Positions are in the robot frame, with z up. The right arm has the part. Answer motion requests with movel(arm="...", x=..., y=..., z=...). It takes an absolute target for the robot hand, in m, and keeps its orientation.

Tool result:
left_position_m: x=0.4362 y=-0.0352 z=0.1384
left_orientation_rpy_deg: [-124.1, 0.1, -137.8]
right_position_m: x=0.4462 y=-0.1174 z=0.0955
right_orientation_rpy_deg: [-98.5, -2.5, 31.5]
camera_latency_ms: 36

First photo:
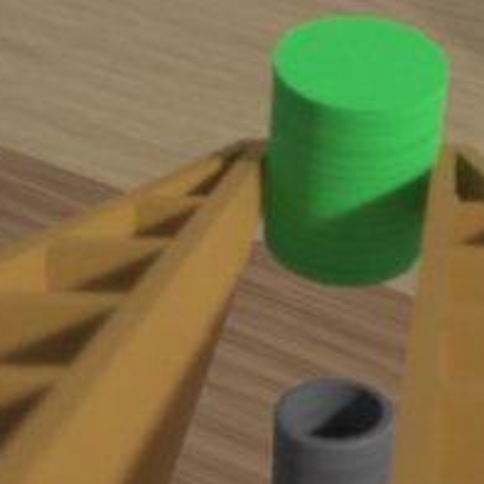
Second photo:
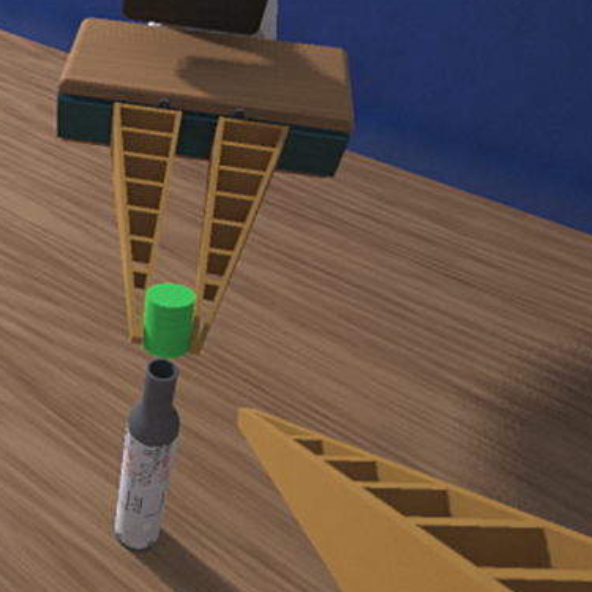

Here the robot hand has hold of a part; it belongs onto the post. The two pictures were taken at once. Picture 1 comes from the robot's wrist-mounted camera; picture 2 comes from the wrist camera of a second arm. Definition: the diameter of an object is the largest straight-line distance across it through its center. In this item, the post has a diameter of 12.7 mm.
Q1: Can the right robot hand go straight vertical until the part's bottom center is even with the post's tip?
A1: movel(arm="right", x=0.4462, y=-0.1174, z=0.0779)
